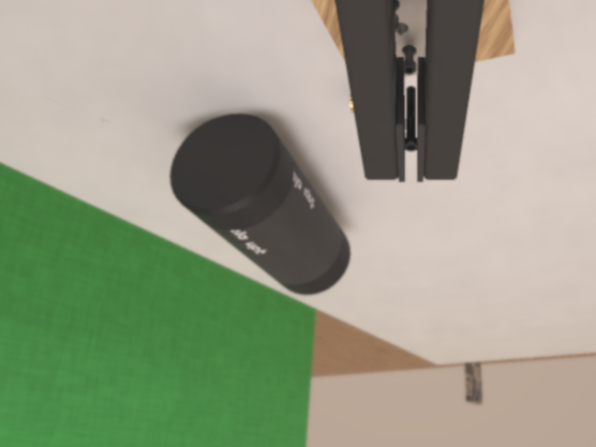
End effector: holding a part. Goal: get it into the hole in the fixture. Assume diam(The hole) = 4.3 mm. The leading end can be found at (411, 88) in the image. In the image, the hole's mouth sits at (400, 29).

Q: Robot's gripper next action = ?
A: Shift the part 3.2 mm left and 2.9 mm toward the camera. Then slide it straight in.
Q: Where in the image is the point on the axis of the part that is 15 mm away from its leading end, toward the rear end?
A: (411, 130)
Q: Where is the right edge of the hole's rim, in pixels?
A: (407, 29)
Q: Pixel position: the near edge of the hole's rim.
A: (400, 23)
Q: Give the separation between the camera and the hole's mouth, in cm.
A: 17.1 cm
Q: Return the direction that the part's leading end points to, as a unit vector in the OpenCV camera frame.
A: [0.00, -0.94, 0.35]
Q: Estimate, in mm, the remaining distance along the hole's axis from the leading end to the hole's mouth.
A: 20.4 mm
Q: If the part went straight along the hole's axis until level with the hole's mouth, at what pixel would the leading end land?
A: (411, 36)
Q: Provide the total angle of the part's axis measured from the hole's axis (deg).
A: 0°
